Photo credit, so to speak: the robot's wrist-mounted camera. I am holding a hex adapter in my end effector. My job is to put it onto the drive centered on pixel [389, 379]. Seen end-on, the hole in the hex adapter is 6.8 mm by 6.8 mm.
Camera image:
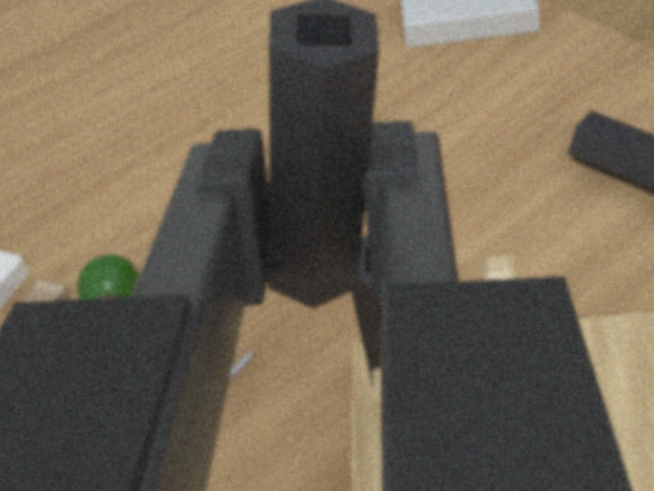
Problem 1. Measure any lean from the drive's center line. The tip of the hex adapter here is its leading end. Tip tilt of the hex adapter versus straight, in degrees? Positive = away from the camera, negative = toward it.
+2.4°
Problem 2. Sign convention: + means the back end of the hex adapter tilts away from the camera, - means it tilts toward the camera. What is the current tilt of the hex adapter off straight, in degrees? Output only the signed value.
-2.4
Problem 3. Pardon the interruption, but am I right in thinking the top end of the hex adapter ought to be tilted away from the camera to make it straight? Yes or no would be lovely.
Yes
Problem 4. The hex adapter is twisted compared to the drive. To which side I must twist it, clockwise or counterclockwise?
Clockwise
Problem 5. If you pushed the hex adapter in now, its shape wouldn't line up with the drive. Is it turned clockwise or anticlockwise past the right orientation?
It's turned anticlockwise past it.
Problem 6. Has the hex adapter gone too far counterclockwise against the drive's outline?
Yes
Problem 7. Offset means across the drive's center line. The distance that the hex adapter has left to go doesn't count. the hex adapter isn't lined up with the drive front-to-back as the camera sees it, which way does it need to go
forward, toward the camera
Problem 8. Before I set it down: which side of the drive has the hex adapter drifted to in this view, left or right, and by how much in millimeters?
Left, 8.2 millimeters
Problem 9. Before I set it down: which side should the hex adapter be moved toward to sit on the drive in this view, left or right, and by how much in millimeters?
Right, 8.2 millimeters
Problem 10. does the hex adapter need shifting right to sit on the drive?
yes
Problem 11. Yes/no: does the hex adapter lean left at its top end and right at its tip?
no
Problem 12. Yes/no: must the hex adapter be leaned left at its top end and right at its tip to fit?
yes
